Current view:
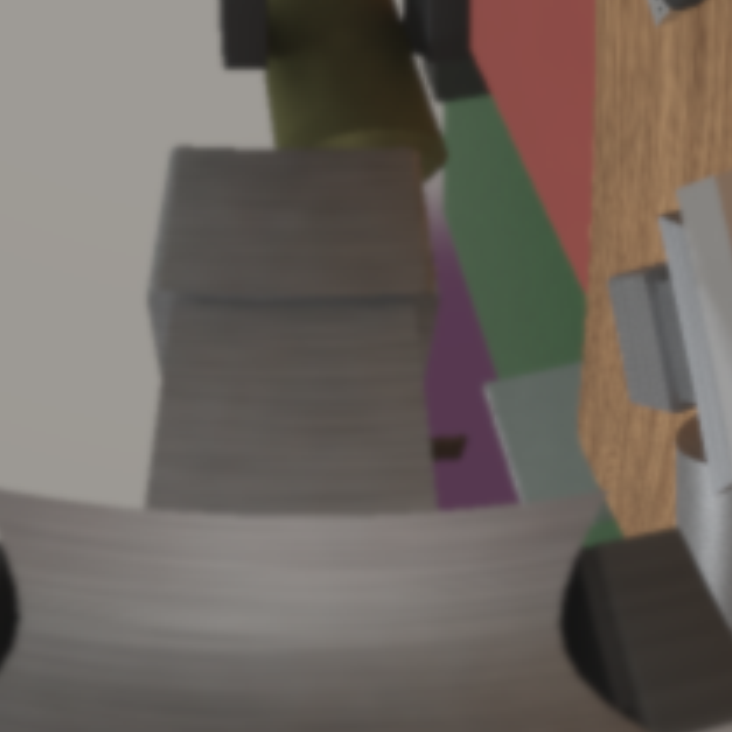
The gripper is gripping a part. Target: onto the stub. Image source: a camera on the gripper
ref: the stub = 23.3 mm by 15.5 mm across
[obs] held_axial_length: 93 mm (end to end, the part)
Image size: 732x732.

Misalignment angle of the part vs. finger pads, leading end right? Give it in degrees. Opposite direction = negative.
0

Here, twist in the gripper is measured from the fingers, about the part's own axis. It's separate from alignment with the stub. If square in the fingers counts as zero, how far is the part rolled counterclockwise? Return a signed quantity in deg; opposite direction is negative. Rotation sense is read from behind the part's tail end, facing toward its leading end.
0

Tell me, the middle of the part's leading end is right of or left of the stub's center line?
left

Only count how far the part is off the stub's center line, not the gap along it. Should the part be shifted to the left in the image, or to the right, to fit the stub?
It should be shifted to the right.

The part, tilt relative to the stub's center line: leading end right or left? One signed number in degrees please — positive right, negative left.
7

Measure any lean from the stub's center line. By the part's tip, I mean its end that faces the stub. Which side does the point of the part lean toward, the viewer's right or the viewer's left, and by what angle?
The viewer's right, 7°

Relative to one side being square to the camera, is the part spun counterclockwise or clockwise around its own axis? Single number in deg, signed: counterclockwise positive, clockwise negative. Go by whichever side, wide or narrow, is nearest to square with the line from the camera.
0

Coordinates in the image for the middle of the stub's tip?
[367, 177]

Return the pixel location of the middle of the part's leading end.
[294, 204]

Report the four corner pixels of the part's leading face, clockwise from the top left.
[169, 143], [420, 145], [406, 252], [180, 250]

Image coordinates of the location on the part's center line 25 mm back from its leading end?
[292, 356]

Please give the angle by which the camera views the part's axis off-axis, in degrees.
50

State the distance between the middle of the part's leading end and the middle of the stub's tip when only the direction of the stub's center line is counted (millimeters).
3.1

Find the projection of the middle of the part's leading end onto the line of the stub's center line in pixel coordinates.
[371, 193]

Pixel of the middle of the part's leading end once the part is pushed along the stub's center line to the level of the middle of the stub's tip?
[291, 187]
